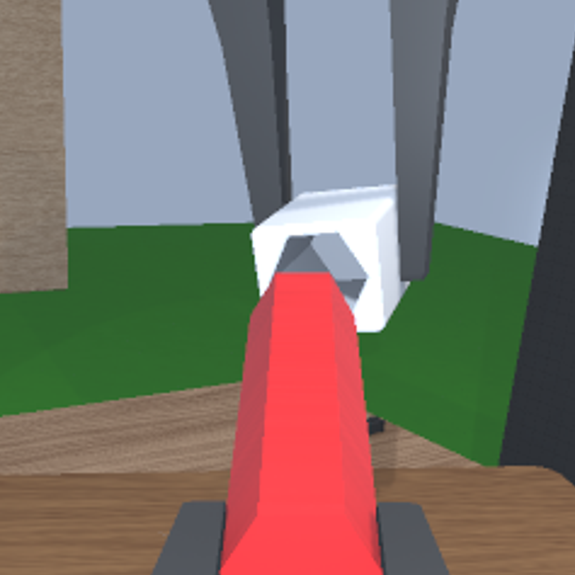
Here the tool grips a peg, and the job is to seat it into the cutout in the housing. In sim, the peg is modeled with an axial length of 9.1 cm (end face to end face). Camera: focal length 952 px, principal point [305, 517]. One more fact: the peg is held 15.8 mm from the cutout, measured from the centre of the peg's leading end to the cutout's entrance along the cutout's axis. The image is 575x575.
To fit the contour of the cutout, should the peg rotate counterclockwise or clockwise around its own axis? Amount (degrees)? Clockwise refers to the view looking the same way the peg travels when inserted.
counterclockwise, 9 degrees
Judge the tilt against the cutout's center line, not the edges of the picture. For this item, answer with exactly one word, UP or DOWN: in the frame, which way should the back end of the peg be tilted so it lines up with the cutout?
UP
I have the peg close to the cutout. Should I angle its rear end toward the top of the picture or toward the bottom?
Top
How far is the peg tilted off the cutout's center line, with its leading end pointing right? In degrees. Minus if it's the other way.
-14
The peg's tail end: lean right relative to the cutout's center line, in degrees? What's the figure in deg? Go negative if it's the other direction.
14
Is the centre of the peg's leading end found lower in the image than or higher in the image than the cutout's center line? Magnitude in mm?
lower, 3.5 mm
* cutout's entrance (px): [317, 280]
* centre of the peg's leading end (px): [302, 316]
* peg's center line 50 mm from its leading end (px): [301, 429]
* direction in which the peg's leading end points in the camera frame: [0.00, -0.56, 0.83]
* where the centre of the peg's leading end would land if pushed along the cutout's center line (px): [320, 296]
